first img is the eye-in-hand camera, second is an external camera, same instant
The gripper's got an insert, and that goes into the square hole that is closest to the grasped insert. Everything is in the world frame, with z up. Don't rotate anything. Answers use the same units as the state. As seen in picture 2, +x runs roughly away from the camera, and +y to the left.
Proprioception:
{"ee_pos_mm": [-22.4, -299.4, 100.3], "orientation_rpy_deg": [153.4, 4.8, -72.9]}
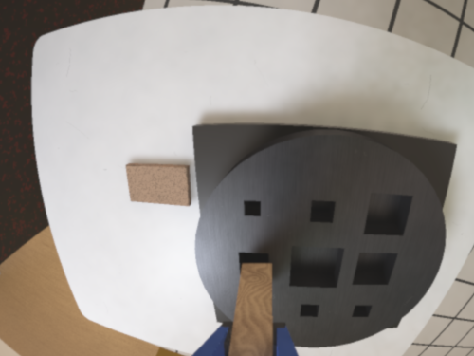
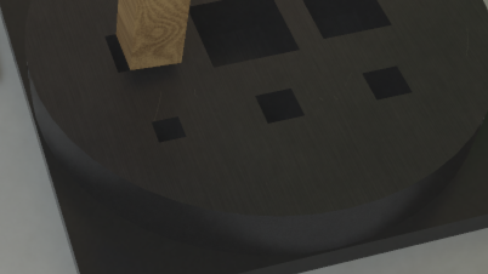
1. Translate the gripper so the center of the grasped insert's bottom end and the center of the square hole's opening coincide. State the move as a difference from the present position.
[4.9, 5.1, -4.2]

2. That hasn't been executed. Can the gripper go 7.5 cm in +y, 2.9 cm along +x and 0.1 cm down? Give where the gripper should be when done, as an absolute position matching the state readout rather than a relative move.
[6.6, -224.4, 99.3]

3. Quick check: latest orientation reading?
[153.4, 4.8, -72.9]
